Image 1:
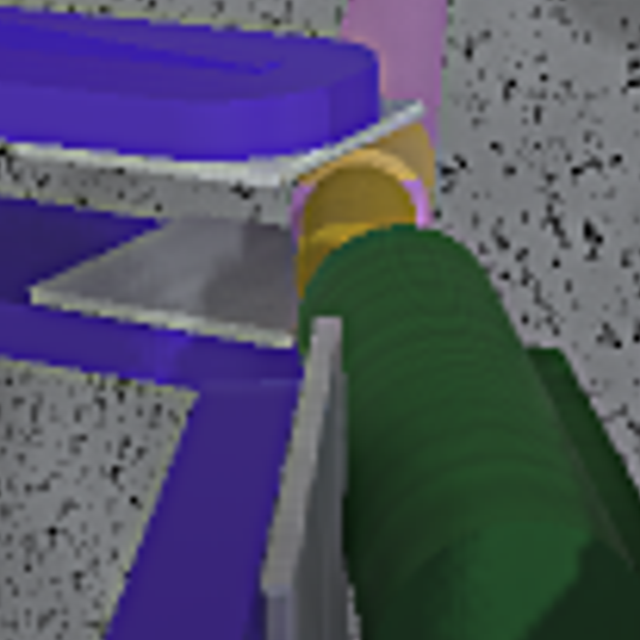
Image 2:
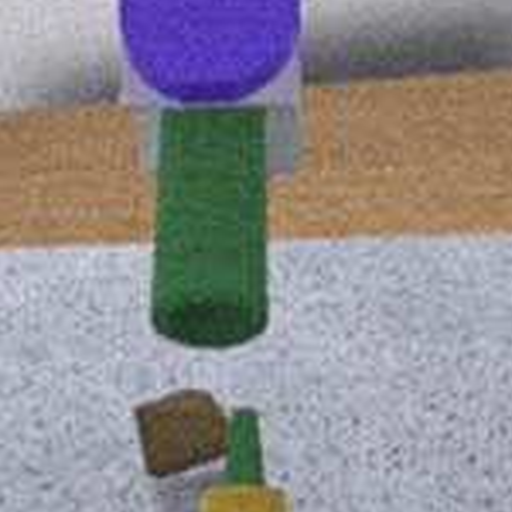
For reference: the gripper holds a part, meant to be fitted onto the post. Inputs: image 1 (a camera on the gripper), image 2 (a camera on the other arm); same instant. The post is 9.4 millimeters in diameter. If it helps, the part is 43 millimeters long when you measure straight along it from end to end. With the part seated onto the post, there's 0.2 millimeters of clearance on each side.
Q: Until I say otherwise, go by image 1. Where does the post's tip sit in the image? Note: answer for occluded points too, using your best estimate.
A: [341, 318]

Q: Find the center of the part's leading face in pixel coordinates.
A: [397, 320]

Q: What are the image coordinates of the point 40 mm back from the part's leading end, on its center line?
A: [504, 625]

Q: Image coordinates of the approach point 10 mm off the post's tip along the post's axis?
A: [331, 375]

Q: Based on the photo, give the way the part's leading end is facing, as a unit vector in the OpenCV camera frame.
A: [-0.18, -0.14, 0.97]

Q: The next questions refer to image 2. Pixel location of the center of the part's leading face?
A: [209, 323]

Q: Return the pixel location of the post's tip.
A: [244, 410]

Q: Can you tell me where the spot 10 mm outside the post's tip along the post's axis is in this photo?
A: [245, 320]

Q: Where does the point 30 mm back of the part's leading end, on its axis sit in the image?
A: [213, 115]

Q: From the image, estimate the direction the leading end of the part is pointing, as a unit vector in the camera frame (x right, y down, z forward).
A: [0.00, 0.84, -0.54]

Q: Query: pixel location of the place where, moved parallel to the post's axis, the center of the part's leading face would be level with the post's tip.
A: [207, 421]

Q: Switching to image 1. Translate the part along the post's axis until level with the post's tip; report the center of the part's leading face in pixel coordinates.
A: [404, 260]

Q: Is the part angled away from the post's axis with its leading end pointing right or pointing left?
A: left

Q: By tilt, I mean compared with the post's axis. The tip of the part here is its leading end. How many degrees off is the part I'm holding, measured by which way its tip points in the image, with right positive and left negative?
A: -9°

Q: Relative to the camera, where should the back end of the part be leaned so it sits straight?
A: Away from the camera

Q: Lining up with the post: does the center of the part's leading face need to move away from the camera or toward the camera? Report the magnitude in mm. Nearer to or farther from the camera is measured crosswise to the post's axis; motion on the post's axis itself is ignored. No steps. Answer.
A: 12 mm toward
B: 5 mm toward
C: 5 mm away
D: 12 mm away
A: C

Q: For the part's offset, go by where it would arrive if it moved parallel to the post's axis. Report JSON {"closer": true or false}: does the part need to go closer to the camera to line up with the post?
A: {"closer": false}

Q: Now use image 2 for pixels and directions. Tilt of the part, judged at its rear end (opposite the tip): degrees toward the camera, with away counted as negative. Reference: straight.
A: -10°
